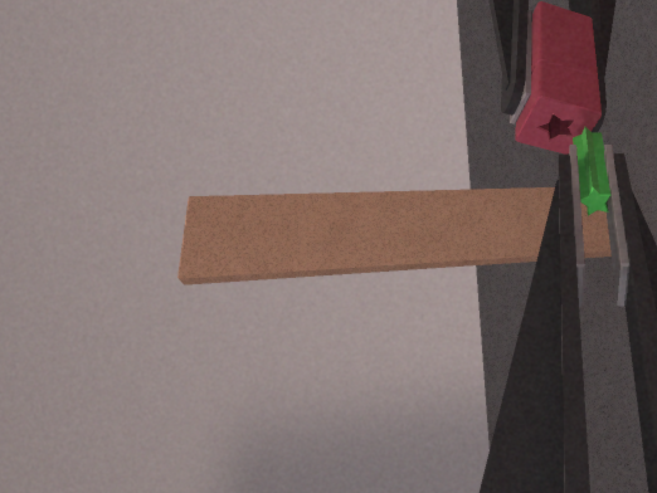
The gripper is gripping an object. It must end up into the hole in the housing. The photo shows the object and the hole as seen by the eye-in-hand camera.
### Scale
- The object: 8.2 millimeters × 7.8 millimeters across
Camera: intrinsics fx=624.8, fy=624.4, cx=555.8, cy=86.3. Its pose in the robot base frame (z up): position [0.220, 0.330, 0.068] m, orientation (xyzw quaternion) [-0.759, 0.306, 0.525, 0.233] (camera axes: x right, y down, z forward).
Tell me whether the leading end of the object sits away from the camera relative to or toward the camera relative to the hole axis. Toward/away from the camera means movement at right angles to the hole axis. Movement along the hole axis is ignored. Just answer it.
Away
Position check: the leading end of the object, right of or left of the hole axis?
Right
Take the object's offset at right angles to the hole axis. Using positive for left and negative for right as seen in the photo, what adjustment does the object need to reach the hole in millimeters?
+8 mm
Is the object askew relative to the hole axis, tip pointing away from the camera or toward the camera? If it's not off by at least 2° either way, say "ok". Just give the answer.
Away
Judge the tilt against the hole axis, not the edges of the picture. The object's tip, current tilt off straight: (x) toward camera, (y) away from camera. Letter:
y
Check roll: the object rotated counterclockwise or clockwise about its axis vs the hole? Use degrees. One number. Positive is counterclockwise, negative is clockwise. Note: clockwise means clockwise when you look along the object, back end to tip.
-2.4
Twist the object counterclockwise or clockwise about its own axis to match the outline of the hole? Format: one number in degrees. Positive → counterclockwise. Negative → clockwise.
2.4
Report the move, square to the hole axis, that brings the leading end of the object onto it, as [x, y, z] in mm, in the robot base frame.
[0.8, 1.9, 8.7]
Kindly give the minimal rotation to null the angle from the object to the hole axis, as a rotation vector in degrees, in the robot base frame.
[6, -4, -19]
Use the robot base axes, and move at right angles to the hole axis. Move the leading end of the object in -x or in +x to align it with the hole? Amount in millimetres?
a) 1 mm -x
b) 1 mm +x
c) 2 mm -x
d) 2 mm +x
b
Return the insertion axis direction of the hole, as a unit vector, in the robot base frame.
[0.00, 0.98, -0.21]
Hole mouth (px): (557, 128)
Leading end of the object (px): (587, 138)
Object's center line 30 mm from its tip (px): (595, 198)
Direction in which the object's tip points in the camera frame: [-0.01, -0.39, 0.92]
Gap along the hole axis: 1 mm
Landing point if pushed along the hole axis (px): (587, 135)
